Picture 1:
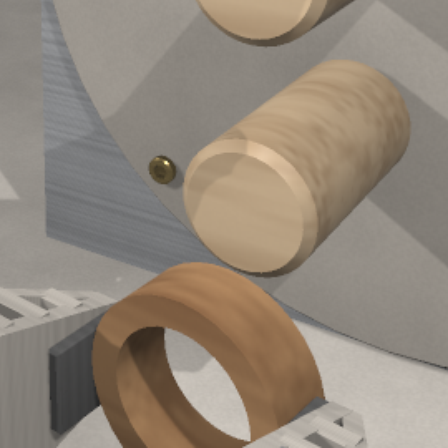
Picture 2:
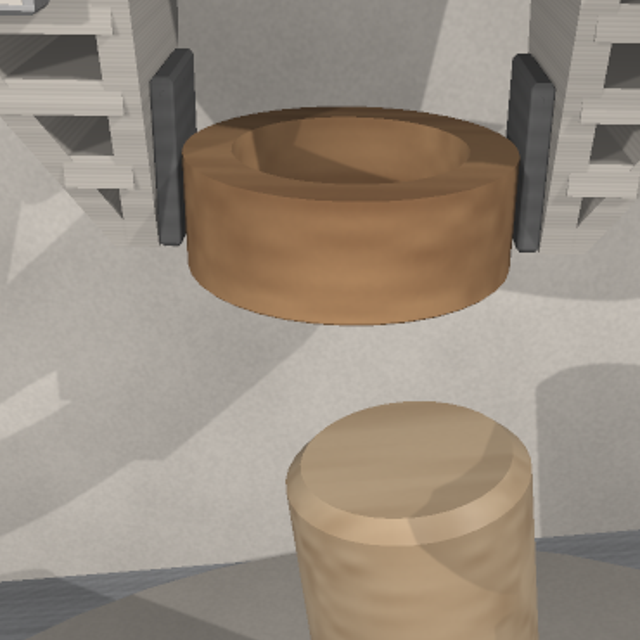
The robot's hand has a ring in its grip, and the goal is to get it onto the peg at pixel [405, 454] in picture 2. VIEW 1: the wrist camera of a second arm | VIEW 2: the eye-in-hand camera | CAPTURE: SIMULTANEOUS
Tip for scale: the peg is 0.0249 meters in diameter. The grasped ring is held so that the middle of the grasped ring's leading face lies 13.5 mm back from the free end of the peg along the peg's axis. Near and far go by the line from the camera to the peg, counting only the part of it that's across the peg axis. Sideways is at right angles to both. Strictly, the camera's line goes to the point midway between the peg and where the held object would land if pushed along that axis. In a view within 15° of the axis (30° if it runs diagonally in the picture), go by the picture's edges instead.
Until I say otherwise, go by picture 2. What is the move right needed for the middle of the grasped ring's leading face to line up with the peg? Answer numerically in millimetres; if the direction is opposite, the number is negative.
3.7
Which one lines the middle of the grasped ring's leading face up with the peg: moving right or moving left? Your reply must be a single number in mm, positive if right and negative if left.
3.7
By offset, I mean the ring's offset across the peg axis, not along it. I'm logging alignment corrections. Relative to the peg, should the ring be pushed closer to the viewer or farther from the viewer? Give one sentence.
It should be pushed closer to the viewer.
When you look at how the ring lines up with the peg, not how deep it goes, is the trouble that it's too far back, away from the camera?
Yes
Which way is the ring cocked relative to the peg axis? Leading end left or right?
left
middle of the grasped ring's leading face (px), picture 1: [227, 366]
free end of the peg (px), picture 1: [243, 212]
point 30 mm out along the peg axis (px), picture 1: [152, 293]
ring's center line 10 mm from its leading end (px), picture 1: [190, 396]
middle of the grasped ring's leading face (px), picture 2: [348, 258]
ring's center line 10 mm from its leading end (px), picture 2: [350, 172]
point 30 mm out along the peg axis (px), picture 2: [376, 167]
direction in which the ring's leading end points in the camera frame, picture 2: [-0.01, 0.89, 0.46]
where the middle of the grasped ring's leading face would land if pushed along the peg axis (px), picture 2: [361, 365]
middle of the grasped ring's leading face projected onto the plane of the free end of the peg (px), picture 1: [263, 326]
